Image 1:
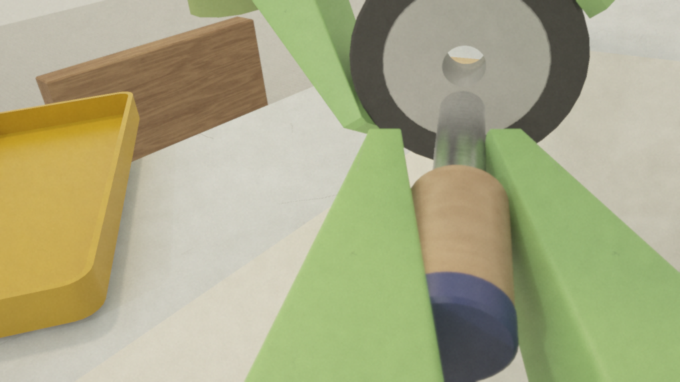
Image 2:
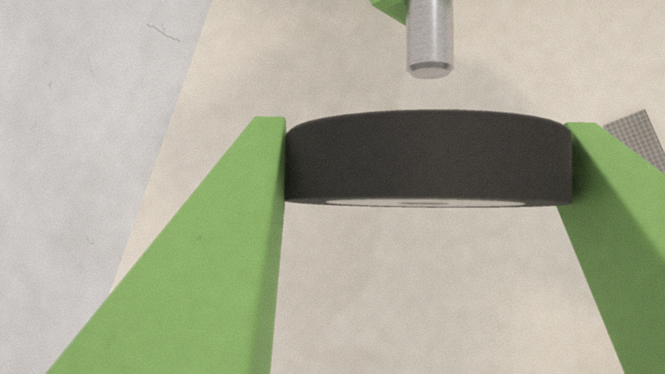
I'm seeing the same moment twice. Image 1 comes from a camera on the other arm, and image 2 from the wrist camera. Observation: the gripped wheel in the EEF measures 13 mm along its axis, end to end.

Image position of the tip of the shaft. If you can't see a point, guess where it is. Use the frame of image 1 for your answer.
(462, 109)
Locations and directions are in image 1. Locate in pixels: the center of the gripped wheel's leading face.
(463, 66)
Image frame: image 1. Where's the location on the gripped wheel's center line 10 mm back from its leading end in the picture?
(466, 49)
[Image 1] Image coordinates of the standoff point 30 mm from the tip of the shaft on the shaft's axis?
(465, 49)
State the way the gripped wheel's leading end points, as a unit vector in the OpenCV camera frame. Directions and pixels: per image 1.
[-0.21, 0.56, -0.80]
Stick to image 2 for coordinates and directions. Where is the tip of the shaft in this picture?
(430, 73)
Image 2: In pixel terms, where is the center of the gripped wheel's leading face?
(423, 135)
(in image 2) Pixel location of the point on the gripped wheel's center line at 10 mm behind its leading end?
(423, 187)
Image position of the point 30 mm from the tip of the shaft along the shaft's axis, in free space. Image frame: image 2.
(430, 224)
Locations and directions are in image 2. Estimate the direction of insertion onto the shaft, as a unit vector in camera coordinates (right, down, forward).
[0.01, -0.99, 0.12]
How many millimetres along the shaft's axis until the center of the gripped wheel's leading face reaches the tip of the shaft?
13.1 mm
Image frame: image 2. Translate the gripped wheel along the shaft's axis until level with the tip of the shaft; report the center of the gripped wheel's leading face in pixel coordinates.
(423, 68)
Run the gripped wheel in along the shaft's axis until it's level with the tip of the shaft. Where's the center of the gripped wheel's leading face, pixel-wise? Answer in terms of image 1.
(462, 94)
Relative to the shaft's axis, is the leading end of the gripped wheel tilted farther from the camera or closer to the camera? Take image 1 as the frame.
closer
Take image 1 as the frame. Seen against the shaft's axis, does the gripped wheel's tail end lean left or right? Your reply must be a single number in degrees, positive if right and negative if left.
2
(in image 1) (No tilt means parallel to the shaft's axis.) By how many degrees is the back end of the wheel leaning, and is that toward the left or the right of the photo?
2°, toward the right.
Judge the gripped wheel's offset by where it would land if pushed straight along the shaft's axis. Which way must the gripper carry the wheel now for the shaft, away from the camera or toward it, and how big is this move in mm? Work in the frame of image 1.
Away from the camera, 3.4 mm.
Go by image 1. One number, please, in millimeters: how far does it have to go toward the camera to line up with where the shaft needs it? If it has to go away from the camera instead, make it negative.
-3.4 mm
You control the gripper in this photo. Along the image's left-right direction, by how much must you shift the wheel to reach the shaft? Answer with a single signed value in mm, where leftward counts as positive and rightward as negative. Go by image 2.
-1.3 mm
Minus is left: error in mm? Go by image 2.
-1.3 mm
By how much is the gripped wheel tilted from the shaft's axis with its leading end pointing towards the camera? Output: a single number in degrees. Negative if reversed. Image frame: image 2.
3
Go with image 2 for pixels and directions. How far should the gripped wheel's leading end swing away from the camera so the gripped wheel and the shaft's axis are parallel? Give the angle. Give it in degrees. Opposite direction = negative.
3
